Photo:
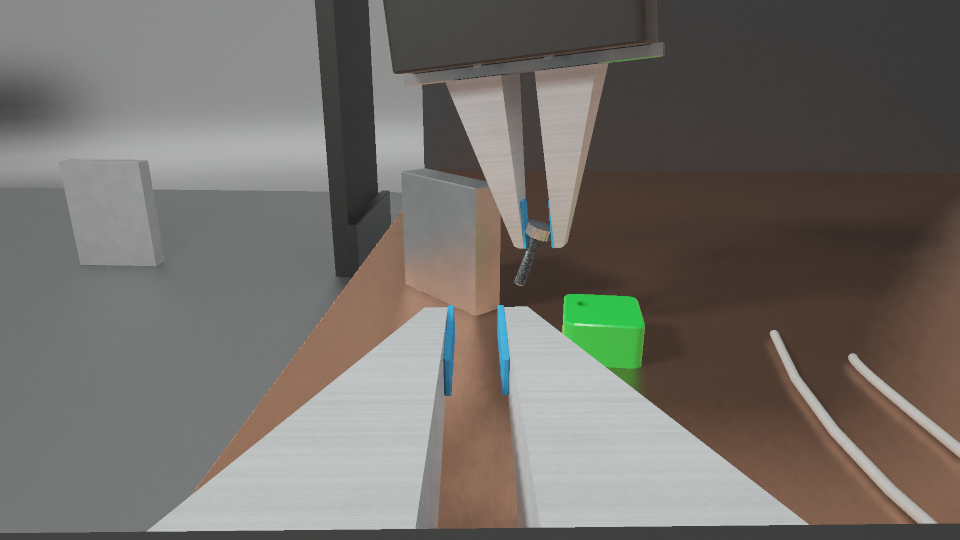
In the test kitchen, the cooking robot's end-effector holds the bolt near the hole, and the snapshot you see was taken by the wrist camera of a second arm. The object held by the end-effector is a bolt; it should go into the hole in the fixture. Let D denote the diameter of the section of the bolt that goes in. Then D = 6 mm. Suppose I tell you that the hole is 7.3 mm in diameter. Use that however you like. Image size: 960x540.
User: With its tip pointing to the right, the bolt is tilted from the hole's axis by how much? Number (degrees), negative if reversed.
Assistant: -17.7
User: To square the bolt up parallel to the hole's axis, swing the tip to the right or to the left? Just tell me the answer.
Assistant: Right
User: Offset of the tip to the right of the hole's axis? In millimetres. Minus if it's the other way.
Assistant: -34.8
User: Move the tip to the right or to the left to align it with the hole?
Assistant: Right
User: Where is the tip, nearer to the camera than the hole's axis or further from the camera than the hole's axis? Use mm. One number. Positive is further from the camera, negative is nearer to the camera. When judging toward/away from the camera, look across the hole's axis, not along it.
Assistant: 8.3
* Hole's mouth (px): (583, 303)
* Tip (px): (519, 283)
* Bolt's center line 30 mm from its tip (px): (537, 234)
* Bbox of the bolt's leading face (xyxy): [514, 280, 524, 286]
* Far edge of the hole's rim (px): (583, 301)
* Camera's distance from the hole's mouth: 33.8 cm
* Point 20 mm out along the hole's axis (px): (586, 267)
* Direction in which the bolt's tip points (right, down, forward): [-0.29, 0.87, 0.41]
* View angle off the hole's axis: 68.7 deg
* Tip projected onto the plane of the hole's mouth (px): (519, 295)
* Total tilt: 18.2 deg
